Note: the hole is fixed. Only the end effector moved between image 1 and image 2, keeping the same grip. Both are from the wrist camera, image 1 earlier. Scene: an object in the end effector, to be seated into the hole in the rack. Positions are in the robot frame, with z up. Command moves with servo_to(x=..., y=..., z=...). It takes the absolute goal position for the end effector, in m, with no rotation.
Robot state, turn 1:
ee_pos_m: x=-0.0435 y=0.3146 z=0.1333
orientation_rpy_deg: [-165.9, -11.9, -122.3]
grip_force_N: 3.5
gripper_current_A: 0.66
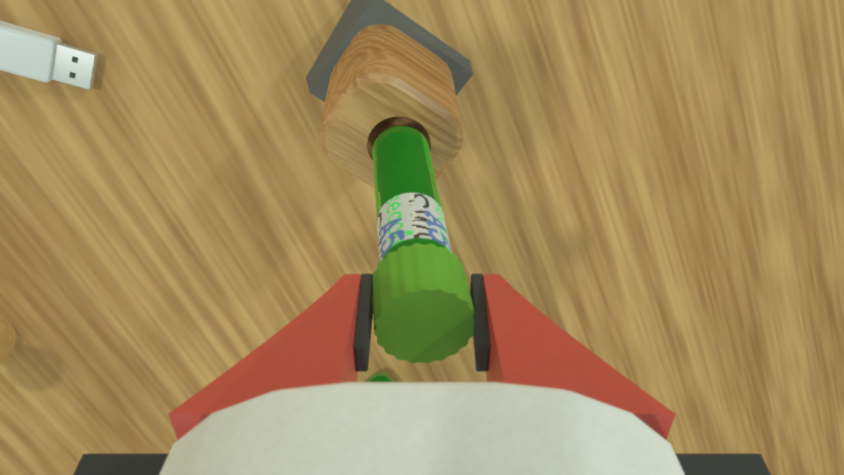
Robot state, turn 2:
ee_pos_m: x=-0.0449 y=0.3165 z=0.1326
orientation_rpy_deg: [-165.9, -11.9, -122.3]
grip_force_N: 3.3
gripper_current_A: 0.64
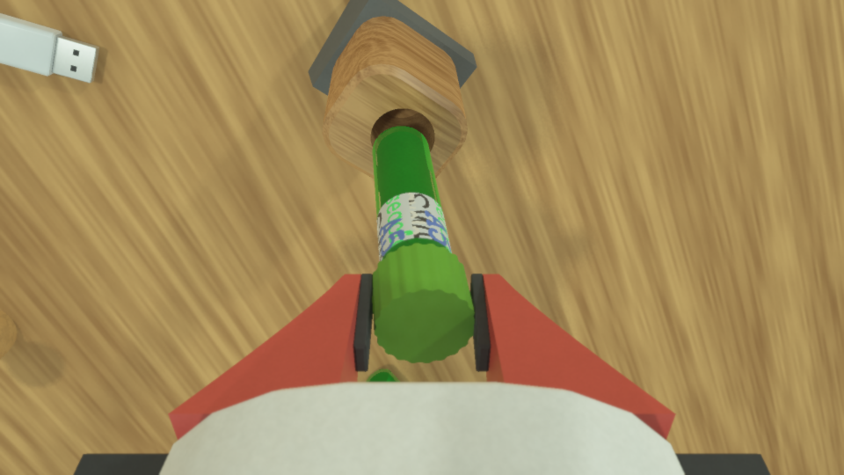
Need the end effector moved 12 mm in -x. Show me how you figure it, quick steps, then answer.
Now at x=-0.0449 y=0.3165 z=0.1326
Move by x=-0.0120 y=0.0000 z=0.0000
x: -0.0449 - 0.0120 = -0.0569
y: 0.3165 + 0.0000 = 0.3165
z: 0.1326 + 0.0000 = 0.1326
=> servo_to(x=-0.0569, y=0.3165, z=0.1326)
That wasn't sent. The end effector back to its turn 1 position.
servo_to(x=-0.0435, y=0.3146, z=0.1333)
